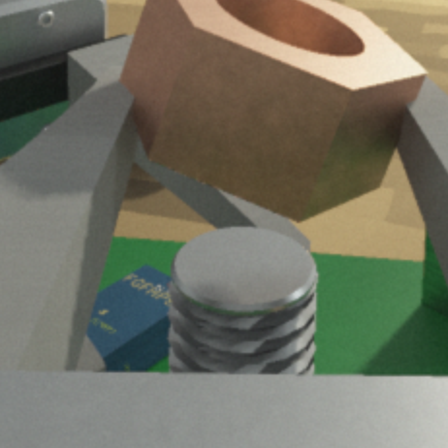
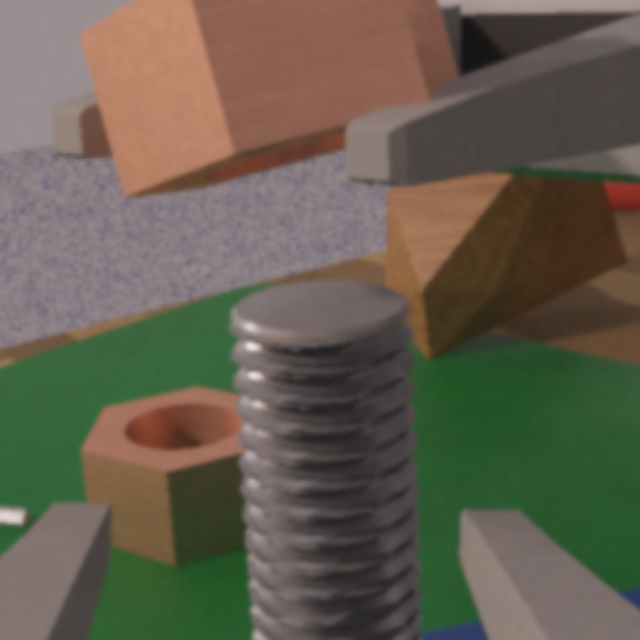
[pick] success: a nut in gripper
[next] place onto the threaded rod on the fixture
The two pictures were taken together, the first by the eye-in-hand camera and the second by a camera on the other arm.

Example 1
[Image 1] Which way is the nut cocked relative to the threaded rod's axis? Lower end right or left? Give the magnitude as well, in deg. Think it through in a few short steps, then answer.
Lower end at (246, 135)
20 mm back along its center line: (288, 20)
If it were straight, that would be at (248, 11)
The difference has a component of 40.5 px right
At about 6.48 px/mm, that's 40.5 / 6.48 = 6.2 mm
Its top leans asin(6.2 / 20) = 18° that way, so its lower end points left
=> left, 18 deg
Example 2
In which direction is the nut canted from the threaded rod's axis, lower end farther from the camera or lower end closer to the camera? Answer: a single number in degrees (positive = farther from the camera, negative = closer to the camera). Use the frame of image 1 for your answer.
3
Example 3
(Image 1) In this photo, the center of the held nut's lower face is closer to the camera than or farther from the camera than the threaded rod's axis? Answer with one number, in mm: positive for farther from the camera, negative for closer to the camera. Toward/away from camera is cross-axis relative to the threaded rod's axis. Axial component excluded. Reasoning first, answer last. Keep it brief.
Image 1: lower end at (246, 135), threaded rod at (243, 262)
Image 2: lower end at (300, 152), threaded rod at (319, 304)
Let g be the gap along the axis, d the offset away from image 1's camera, and s the offset to the right in image 1
s ≈ 0.0 mm
In image 1 it looks 18.5 mm out along the axis: 0.86 g + 0.51 d = 18.5
In image 2 it looks 18.7 mm out along the axis: 0.95 g - 0.24 d + 0.18 s = 18.7
Solving: g = 20.2 mm, d = 2.2 mm
=> 2.2
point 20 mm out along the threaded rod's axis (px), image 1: (245, 142)
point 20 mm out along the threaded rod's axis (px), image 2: (311, 150)
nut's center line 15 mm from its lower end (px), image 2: (267, 34)
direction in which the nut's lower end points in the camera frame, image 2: [0.27, 0.96, 0.02]
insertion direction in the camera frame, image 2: [0.06, 0.96, 0.27]
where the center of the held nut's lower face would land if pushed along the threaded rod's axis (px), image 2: (309, 308)
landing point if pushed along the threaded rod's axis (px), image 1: (243, 254)
